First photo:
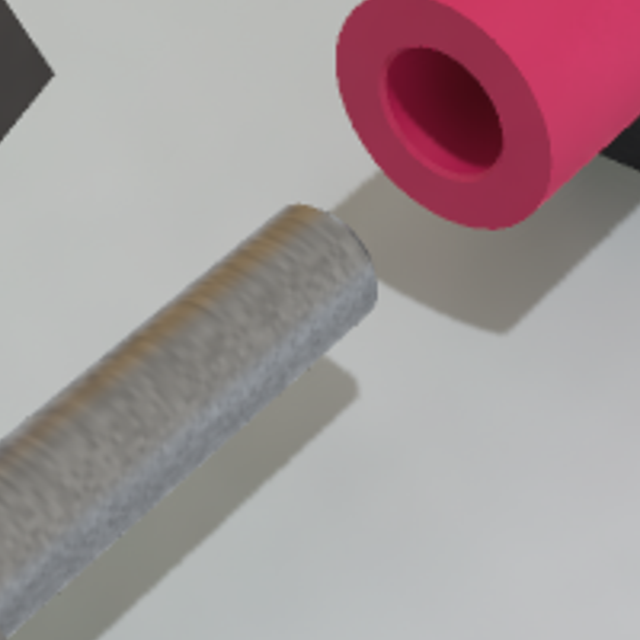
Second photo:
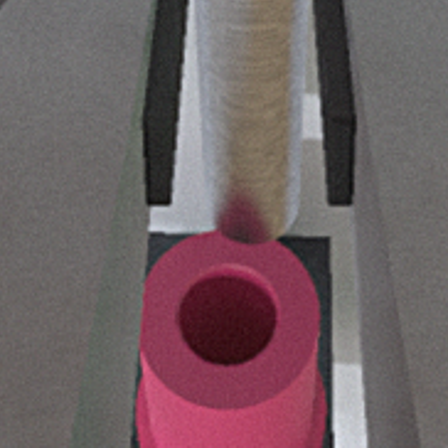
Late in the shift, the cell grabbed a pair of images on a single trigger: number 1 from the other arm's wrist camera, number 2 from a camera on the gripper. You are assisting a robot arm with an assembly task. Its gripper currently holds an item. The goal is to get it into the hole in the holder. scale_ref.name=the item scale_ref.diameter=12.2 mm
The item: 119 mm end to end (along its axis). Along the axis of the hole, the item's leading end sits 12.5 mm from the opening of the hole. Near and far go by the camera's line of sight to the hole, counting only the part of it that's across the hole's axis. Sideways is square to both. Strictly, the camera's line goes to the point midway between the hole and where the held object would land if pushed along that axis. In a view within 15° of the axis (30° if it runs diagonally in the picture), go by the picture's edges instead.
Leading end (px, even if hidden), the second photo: (252, 204)
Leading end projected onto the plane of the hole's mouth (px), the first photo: (418, 181)
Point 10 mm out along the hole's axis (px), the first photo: (370, 173)
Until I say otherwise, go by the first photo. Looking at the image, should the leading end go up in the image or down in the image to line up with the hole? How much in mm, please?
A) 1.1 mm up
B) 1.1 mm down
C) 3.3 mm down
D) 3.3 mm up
D
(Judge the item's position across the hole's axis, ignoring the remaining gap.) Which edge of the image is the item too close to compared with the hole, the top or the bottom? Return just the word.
bottom
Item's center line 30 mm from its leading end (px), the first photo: (100, 454)
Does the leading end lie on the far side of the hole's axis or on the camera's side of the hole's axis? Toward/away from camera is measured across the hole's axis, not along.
Far side
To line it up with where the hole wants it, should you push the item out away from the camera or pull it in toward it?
Pull in
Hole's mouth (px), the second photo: (227, 314)
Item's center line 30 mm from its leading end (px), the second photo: (251, 72)
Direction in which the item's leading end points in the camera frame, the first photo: [0.63, -0.59, 0.51]
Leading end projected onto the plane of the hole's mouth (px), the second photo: (252, 250)
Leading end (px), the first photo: (332, 254)
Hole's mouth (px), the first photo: (440, 114)
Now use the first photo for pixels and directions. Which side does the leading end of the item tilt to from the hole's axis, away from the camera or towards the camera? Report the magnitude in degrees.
0.0°
